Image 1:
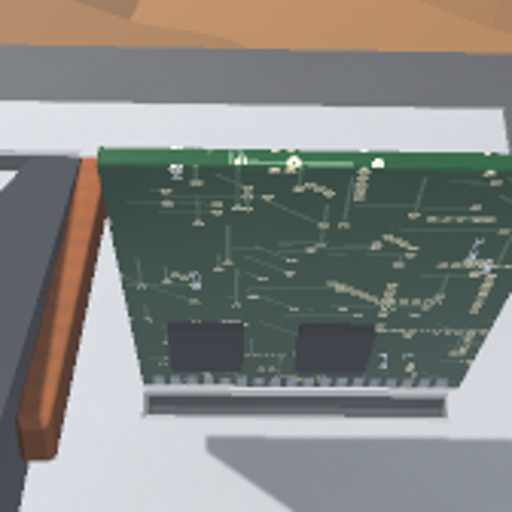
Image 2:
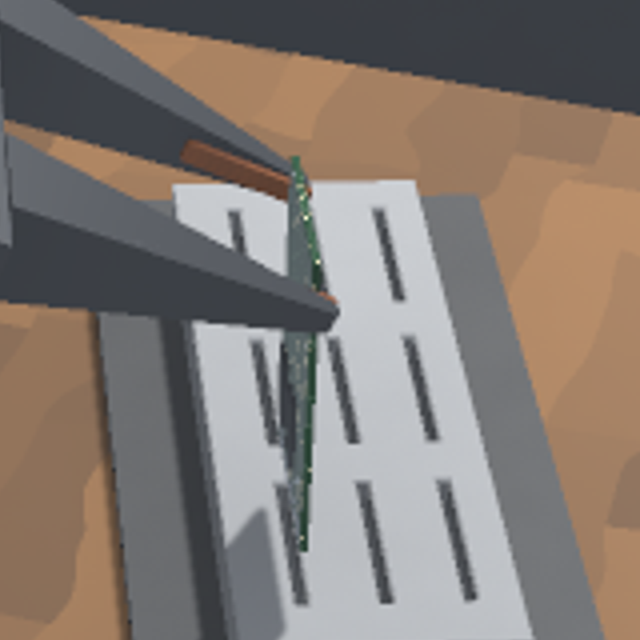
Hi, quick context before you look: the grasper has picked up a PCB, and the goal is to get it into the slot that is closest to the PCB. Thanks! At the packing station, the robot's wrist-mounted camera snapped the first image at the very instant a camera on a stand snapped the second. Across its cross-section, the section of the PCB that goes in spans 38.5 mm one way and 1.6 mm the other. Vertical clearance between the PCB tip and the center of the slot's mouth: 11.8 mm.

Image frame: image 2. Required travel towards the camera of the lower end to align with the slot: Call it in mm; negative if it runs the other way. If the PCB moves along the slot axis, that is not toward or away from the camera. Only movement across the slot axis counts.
0.1

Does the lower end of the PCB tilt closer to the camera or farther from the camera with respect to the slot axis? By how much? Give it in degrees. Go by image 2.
0°

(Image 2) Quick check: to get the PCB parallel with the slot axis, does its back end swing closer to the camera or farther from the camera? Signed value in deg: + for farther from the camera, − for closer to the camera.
0
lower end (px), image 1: (301, 380)
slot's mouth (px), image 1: (298, 404)
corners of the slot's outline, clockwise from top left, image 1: (148, 393), (446, 396), (448, 416), (146, 413)
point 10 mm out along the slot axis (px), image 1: (301, 382)
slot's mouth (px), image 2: (291, 542)
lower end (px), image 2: (292, 492)
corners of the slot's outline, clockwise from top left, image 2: (275, 484), (286, 484), (308, 604), (295, 604)
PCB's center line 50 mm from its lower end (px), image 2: (303, 266)
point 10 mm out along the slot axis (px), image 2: (293, 500)
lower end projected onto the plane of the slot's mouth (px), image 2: (290, 542)
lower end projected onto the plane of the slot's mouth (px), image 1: (297, 406)
